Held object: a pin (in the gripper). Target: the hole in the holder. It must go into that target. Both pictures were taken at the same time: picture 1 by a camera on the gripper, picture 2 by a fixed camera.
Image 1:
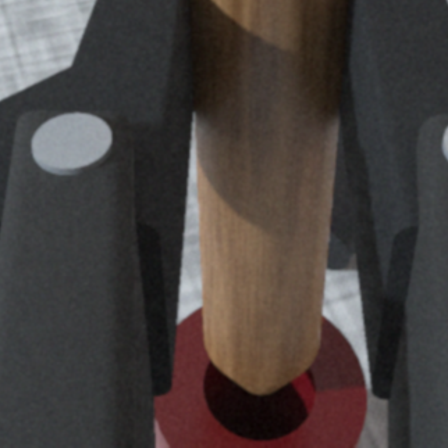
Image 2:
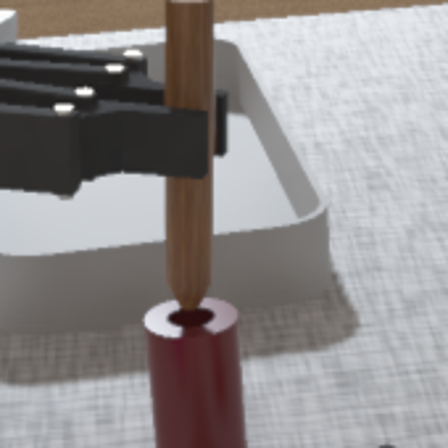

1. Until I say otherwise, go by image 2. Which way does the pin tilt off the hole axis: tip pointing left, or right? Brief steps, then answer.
Tip at [189, 305]
50 mm back along its center line: [189, 134]
If it were straight, that would be at [176, 136]
The difference has a component of 13.7 px right
At about 3.71 px/mm, that's 13.7 / 3.71 = 3.7 mm
Its top leans asin(3.7 / 50) = 4° that way, so its tip points left
Answer: left
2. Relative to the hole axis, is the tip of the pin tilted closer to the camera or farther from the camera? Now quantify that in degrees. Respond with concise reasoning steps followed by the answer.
If it were straight, the pin would be seen about 66° from end-on
It's seen about 67° from end-on
Its top leans 67 - 66 = 1° farther from the camera, so its tip points closer to the camera
Answer: 1° closer
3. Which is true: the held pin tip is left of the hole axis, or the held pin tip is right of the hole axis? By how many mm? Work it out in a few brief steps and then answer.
Tip at [189, 305], hole at [191, 317]
Gap along the axis ≈ 3.4 mm
Pushed straight in, it lands at [190, 317]
Its miss has a component of 0.7 px left
Scale that way ≈ 3.6 px/mm
Offset = 0.7 / 3.6 = 0.2 mm
Answer: 0.2 mm left
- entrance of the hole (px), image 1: [259, 385]
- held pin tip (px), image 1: [261, 373]
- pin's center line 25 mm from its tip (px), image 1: [263, 234]
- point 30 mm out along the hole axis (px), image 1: [275, 235]
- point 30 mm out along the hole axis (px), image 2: [183, 217]
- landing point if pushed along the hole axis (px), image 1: [259, 387]
